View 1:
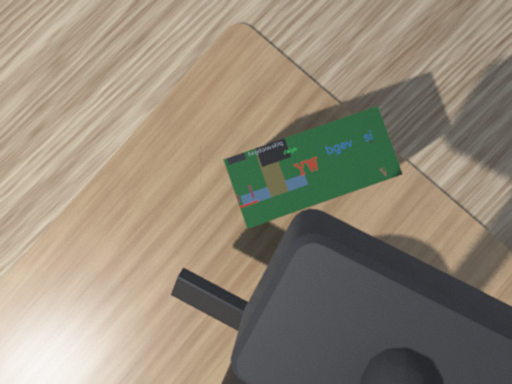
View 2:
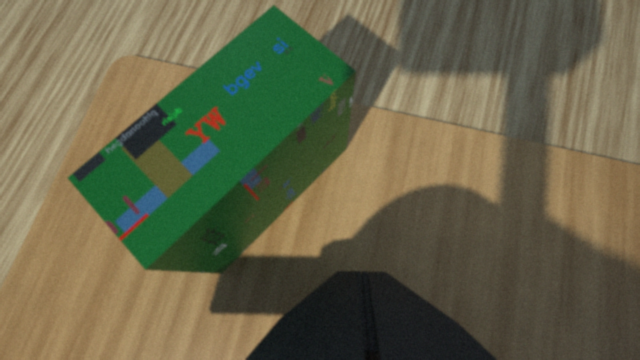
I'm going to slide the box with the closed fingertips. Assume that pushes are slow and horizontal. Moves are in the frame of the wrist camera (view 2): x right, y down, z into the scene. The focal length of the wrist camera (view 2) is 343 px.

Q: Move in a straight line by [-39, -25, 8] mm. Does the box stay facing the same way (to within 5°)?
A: No.
